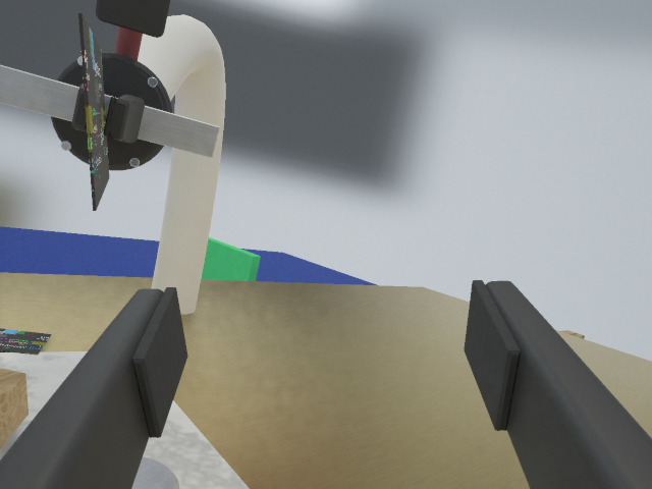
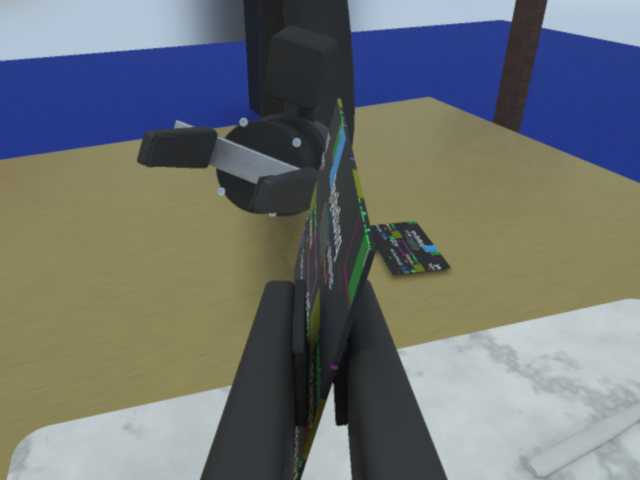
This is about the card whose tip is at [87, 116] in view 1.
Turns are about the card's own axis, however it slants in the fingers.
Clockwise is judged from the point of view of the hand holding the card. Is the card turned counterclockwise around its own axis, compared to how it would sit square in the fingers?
no
